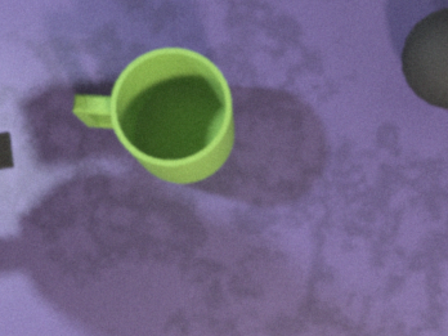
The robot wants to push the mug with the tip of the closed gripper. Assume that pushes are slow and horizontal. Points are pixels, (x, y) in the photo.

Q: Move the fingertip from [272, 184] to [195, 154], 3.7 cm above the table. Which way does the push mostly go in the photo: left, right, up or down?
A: left

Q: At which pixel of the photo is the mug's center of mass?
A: [169, 121]

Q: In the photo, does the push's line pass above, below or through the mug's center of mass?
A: Below it

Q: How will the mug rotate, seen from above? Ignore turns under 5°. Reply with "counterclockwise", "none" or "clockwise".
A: clockwise
